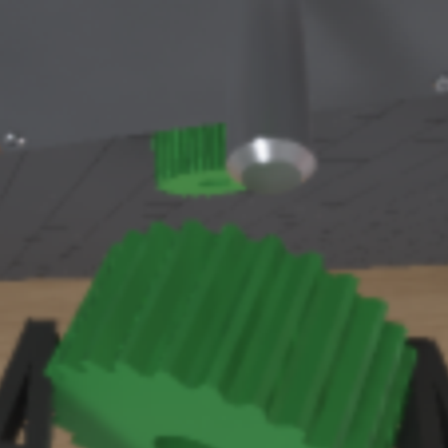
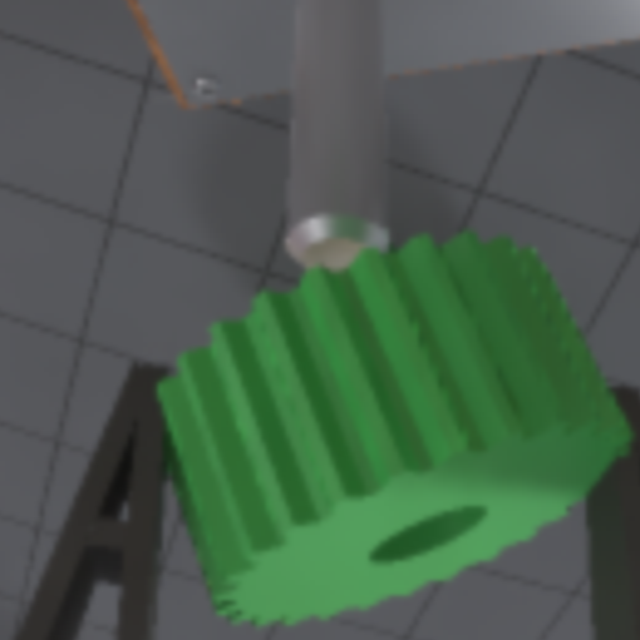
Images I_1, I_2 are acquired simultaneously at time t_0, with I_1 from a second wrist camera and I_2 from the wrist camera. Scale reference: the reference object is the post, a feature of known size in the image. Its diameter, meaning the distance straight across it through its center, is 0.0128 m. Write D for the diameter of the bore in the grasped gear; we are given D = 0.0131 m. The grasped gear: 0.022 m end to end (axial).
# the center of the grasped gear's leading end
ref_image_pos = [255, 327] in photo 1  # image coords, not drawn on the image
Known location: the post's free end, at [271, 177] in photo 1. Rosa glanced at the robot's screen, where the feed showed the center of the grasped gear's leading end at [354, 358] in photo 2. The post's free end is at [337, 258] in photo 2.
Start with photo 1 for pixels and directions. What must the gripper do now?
Swing the grasped gear's rear end 20 degrees right and 6 degrees away from the camera, pivoting on its leading end. Move the grasped gear 2.8 mm right and 8.8 mm toward the camera. Then push it straight on.
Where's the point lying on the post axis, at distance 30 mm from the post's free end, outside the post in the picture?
[277, 372]
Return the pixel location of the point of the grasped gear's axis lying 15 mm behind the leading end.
[217, 418]
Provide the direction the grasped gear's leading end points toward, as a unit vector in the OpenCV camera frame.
[0.37, -0.73, 0.58]
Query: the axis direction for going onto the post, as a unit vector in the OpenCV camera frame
[0.01, -0.83, 0.56]
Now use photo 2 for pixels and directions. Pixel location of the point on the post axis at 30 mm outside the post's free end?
[334, 480]
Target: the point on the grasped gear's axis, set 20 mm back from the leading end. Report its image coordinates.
[423, 521]
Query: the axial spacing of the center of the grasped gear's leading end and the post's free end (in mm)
19.4 mm
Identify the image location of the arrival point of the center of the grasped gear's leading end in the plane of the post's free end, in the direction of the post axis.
[354, 215]
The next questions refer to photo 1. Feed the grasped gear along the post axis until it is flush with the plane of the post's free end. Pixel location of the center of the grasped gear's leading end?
[253, 210]
